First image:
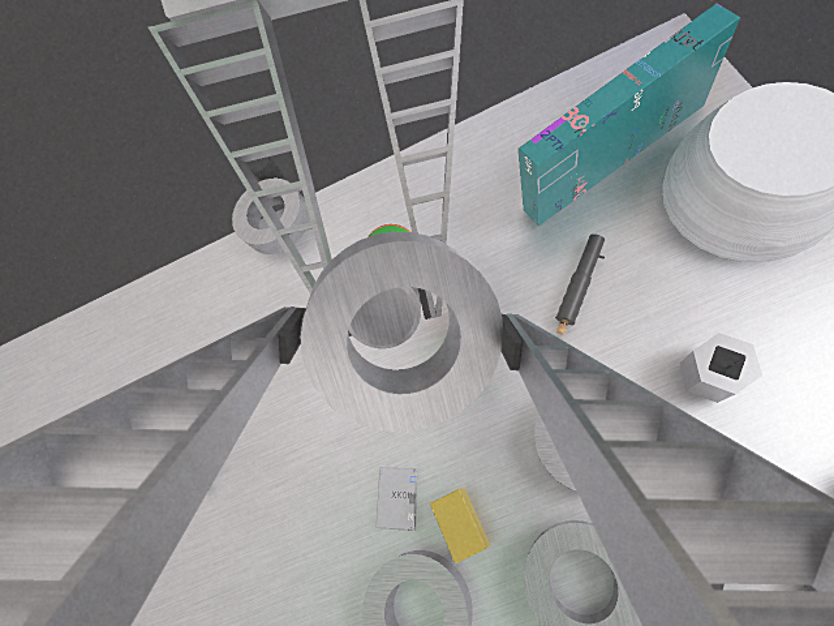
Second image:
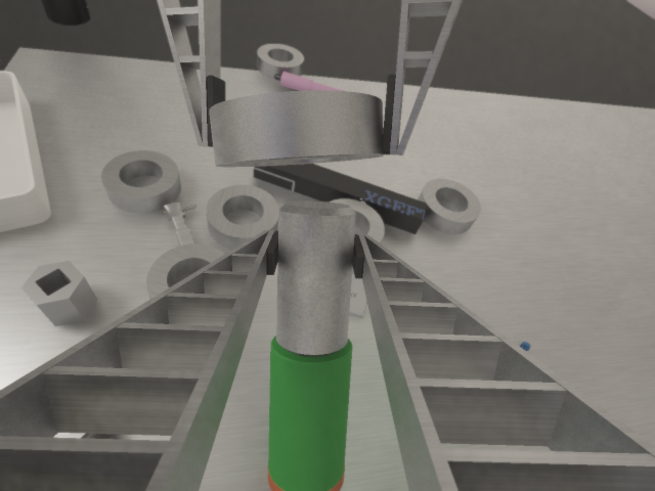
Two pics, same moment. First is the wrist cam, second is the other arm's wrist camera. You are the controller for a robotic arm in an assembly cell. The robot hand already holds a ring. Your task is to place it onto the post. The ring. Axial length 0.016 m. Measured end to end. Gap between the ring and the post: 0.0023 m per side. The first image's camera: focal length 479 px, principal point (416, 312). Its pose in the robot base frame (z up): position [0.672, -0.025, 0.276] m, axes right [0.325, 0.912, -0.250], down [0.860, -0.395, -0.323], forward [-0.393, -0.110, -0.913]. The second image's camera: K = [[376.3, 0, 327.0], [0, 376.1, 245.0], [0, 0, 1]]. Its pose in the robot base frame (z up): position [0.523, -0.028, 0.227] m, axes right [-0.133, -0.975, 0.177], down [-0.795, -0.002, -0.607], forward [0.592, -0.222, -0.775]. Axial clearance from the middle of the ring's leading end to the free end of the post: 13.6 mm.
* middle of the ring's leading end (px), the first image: (398, 322)
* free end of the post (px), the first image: (381, 314)
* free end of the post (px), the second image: (317, 204)
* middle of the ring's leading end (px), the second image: (300, 161)
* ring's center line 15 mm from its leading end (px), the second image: (297, 112)
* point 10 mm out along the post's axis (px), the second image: (319, 173)
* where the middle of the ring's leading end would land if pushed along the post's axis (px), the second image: (299, 203)
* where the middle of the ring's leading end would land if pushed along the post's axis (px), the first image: (399, 308)

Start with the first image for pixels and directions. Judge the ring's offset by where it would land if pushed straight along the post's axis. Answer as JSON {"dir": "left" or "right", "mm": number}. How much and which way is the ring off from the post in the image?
{"dir": "right", "mm": 5.5}

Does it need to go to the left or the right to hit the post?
left

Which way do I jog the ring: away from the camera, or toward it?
away
